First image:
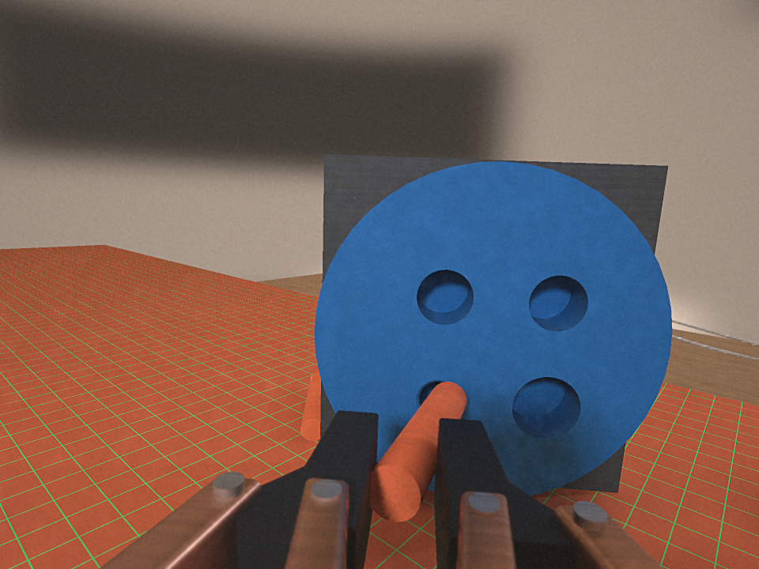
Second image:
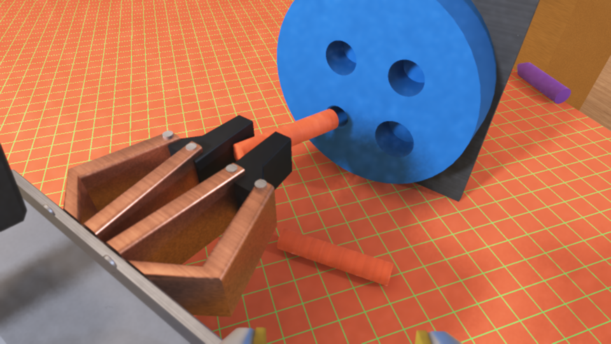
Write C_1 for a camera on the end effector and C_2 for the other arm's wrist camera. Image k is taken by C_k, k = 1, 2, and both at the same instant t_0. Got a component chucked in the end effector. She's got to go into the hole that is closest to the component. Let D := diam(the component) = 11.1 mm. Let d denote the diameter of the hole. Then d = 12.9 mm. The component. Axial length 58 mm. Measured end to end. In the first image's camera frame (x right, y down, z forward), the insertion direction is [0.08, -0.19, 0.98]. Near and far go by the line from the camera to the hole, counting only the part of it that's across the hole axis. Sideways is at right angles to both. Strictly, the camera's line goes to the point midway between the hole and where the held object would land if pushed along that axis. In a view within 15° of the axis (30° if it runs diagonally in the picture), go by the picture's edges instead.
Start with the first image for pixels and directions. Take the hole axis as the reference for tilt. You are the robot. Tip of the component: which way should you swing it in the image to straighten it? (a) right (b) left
b
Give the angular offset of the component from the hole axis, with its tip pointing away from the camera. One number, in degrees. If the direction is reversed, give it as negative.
7.7
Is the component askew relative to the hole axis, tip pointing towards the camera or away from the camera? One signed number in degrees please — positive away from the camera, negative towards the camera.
7.7
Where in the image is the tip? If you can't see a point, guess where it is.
[448, 399]
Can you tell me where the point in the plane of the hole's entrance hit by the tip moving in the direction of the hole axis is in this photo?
[446, 386]
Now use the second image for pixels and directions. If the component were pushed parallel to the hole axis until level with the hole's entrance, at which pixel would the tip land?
[341, 110]
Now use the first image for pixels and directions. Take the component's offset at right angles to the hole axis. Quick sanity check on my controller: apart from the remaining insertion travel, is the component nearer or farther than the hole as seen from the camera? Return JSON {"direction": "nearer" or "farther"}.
{"direction": "nearer"}
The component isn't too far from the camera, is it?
No, it isn't.
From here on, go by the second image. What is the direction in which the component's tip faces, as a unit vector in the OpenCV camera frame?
[0.77, -0.36, 0.53]
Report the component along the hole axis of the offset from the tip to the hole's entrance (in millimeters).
10 mm
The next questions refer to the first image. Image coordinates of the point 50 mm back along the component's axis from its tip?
[403, 474]
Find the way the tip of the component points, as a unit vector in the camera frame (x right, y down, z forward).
[0.32, -0.08, 0.94]
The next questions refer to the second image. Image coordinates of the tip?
[331, 119]
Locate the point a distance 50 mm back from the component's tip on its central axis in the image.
[253, 149]
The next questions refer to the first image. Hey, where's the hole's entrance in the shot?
[438, 400]
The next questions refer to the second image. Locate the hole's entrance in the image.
[336, 117]
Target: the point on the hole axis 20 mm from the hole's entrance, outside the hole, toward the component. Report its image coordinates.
[316, 134]
